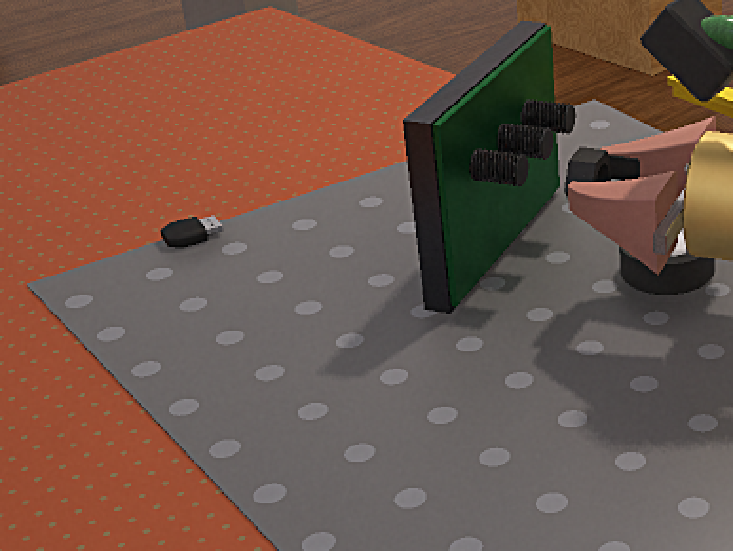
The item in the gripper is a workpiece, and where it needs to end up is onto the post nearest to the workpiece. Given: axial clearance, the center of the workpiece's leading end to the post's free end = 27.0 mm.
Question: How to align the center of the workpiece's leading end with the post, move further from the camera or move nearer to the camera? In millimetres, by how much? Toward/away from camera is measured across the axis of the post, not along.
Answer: Can't tell exactly from this view: probably between 6.0 mm nearer and 4.0 mm further. A closer look or another angle would help.

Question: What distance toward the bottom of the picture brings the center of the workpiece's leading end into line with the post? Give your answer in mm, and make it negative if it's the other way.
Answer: 0.0
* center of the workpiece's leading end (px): (575, 177)
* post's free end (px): (522, 170)
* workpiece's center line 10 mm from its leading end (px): (595, 180)
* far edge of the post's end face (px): (528, 171)
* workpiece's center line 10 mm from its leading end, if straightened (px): (595, 180)
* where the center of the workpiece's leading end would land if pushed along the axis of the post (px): (522, 170)
